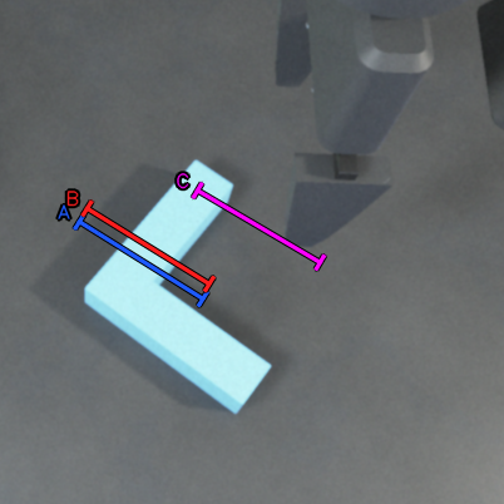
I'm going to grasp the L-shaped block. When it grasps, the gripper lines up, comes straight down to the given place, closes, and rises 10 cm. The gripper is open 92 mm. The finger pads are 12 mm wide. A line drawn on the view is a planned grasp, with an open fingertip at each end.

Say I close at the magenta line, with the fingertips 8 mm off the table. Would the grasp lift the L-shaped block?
No.
